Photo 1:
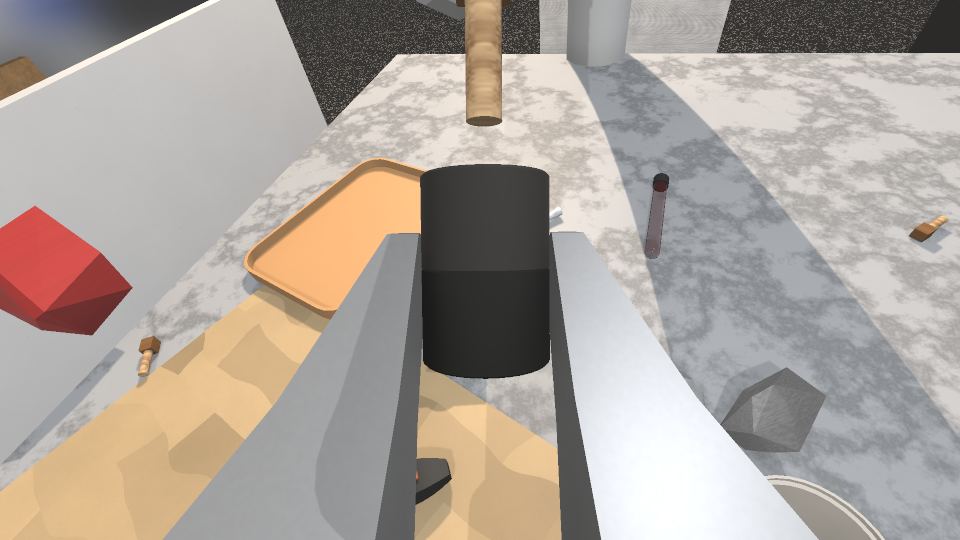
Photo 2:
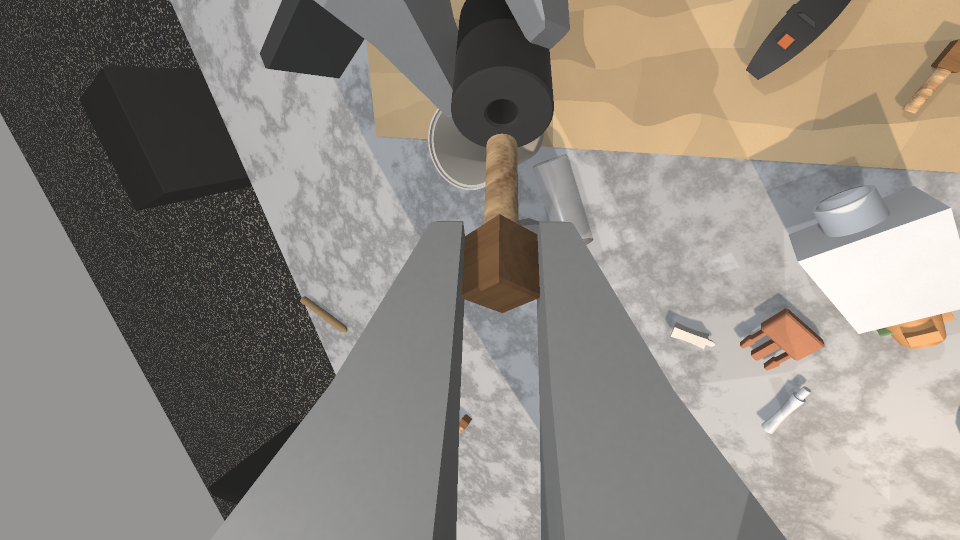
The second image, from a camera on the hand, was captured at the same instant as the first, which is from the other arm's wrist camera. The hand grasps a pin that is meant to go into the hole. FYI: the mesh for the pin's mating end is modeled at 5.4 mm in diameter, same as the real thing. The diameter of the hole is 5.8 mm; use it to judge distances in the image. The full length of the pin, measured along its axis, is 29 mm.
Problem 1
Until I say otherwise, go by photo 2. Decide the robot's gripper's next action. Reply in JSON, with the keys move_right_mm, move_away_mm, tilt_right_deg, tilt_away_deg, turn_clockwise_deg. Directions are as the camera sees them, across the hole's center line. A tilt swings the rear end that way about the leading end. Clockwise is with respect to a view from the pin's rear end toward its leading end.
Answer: {"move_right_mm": 0.0, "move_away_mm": 0.0, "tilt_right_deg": 0, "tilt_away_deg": 0, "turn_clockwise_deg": 0}
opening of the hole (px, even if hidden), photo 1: [484, 175]
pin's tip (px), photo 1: [484, 121]
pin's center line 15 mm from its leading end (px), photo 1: [483, 17]
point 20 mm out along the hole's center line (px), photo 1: [483, 38]
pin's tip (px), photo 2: [501, 145]
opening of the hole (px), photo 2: [502, 113]
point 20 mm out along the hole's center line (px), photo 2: [501, 200]
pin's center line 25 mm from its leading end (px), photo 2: [500, 270]
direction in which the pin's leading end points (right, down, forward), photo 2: [0.03, -0.87, 0.50]
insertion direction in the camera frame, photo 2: [0.03, -0.87, 0.50]
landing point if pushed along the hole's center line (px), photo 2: [502, 113]
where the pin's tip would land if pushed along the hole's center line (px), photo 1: [484, 175]
